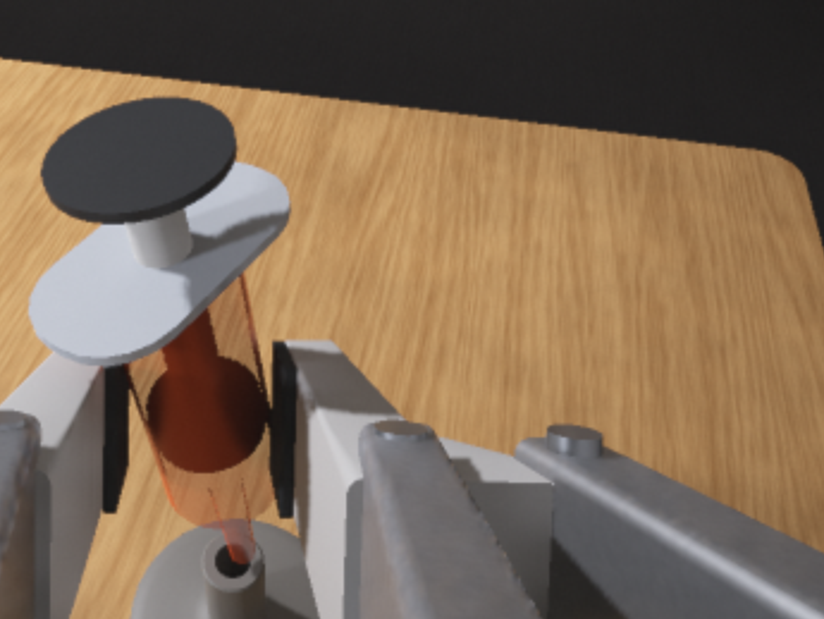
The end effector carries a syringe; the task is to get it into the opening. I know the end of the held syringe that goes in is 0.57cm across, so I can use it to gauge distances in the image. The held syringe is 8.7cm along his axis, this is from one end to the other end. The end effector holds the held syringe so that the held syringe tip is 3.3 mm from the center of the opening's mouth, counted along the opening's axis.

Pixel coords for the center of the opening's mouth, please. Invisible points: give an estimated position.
(232, 560)
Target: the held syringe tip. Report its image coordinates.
(243, 551)
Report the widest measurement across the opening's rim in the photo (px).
36 px
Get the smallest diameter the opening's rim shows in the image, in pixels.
35 px
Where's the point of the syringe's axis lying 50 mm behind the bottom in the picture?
(193, 363)
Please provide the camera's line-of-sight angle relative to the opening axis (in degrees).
26°
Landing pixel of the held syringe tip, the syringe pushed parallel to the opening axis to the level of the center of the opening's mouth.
(243, 560)
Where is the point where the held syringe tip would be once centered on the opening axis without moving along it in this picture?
(231, 551)
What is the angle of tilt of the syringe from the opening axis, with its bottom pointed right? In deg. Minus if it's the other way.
+6
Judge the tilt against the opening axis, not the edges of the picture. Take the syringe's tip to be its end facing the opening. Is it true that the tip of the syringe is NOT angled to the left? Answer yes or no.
yes
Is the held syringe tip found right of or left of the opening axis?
Right
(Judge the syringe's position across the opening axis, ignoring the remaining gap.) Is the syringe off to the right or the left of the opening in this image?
The right
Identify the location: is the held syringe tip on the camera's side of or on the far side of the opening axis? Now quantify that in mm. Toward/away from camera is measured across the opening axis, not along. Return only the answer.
Camera's side, 0.1 mm
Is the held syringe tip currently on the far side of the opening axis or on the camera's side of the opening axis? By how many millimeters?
Camera's side, 0.1 mm
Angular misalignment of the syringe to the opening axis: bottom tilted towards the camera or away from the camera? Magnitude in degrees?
Towards, 3°
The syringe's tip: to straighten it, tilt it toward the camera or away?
Away, by 3°.
